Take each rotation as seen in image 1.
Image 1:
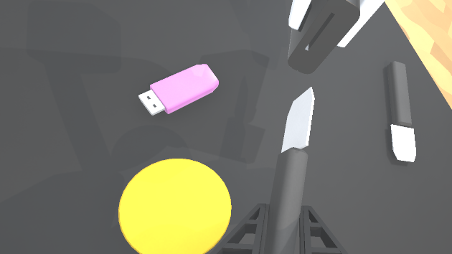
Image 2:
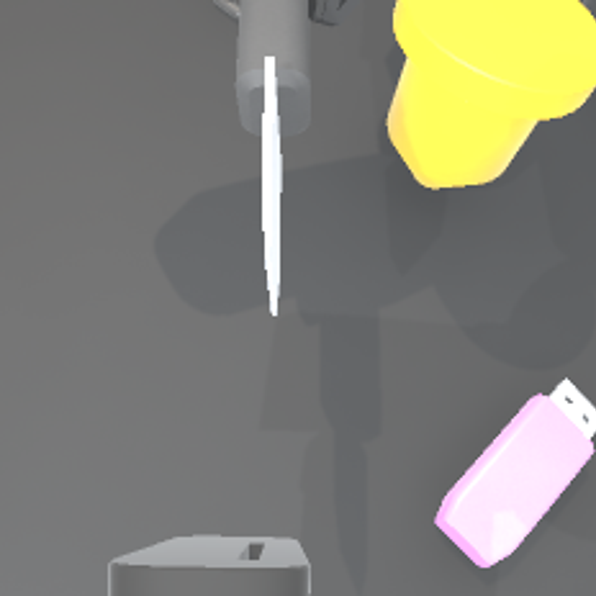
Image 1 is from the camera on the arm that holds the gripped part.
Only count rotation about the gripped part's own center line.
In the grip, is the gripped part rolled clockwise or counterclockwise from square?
Clockwise
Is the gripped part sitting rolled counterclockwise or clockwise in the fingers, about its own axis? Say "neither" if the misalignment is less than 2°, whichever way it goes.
Clockwise
